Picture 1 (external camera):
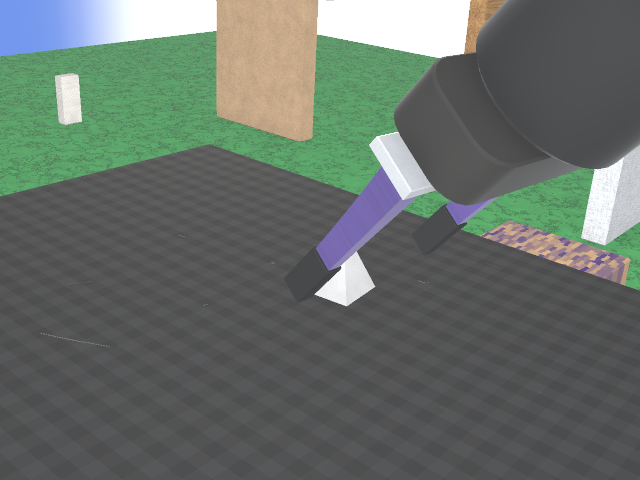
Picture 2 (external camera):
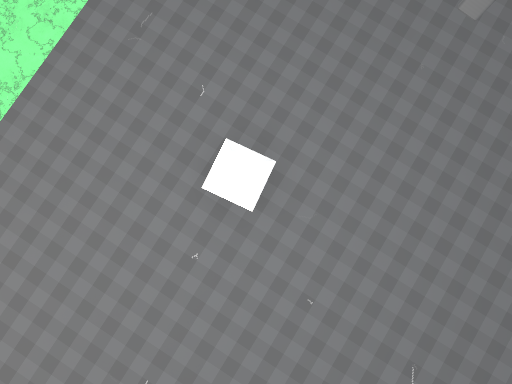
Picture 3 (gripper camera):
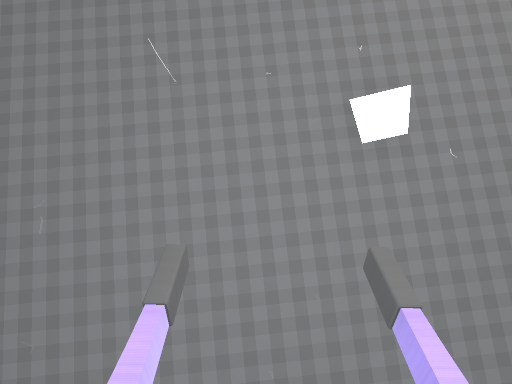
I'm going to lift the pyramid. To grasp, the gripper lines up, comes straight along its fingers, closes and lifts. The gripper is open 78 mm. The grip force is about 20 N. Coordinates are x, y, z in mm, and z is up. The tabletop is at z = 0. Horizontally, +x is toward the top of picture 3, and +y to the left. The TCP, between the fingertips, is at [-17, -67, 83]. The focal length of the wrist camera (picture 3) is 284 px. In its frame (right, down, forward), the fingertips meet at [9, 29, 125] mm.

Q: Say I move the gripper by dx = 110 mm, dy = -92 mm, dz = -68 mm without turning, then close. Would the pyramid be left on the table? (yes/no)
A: no

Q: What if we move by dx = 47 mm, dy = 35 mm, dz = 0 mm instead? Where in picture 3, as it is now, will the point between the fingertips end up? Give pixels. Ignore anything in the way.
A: [200, 154]

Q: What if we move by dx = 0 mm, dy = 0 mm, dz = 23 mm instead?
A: [281, 261]

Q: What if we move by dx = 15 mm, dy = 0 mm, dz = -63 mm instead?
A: [269, 226]

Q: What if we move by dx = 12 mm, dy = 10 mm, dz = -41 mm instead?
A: [253, 230]

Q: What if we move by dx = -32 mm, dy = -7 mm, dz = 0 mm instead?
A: [293, 334]
